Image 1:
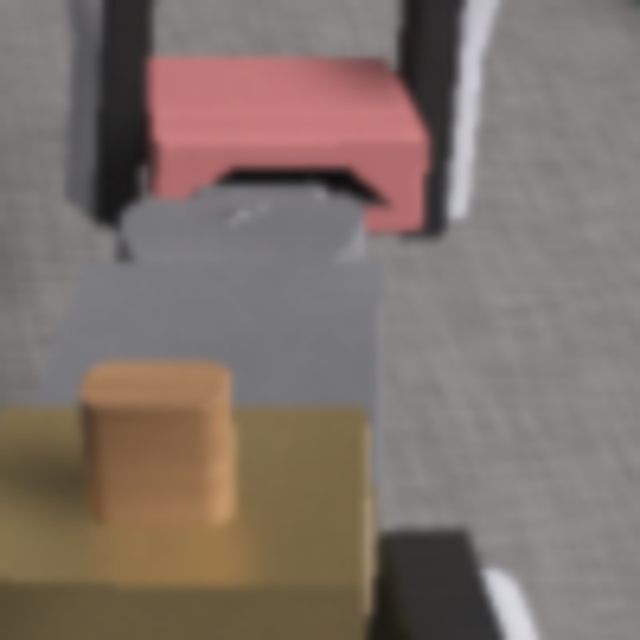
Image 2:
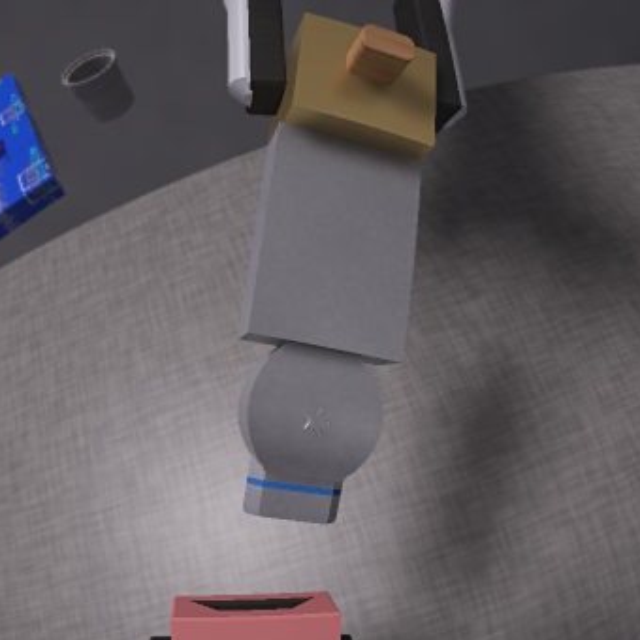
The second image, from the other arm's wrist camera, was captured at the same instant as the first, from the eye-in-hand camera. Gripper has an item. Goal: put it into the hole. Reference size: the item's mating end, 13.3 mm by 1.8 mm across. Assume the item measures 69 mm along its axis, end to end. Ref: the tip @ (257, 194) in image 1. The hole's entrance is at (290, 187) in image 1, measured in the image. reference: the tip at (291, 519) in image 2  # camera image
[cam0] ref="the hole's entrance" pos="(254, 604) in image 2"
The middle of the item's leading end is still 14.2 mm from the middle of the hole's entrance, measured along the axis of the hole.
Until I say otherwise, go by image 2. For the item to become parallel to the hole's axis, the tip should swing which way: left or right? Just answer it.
right
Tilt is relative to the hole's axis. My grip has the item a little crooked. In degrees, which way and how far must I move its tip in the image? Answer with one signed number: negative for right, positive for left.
-8.9°
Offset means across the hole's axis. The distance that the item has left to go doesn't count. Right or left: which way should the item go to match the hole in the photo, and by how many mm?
Left, 5 mm
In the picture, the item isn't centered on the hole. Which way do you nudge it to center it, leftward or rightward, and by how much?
Leftward, 5 mm
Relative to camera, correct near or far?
Far
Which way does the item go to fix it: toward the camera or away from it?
Away from the camera, 4 mm.
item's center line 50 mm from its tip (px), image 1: (196, 527)
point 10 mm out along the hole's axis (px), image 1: (302, 231)
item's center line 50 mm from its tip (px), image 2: (342, 164)
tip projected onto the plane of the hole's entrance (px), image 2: (288, 617)
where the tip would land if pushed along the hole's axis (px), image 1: (243, 134)
